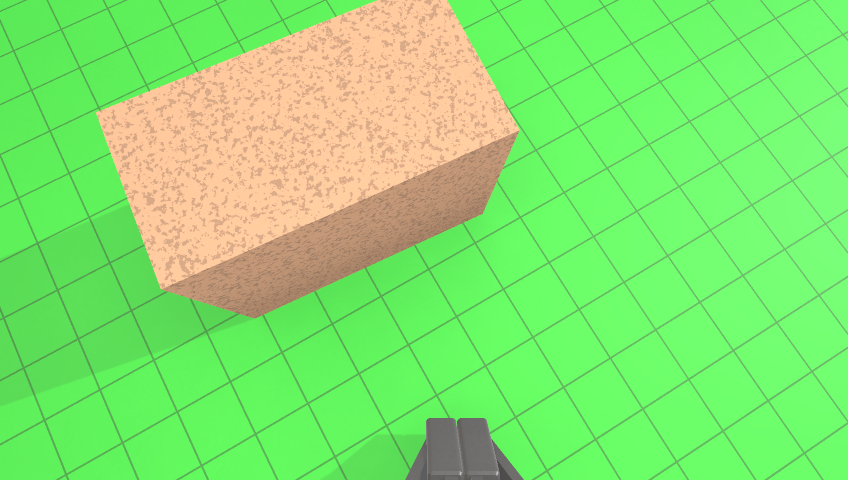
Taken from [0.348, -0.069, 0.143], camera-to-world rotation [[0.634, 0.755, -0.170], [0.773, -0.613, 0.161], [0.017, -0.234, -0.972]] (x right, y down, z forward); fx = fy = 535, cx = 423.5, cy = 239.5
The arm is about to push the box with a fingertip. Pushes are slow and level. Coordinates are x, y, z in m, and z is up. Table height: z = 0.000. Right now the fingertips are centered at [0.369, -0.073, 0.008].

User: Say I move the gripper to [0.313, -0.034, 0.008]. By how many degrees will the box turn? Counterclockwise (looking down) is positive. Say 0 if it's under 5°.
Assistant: 32
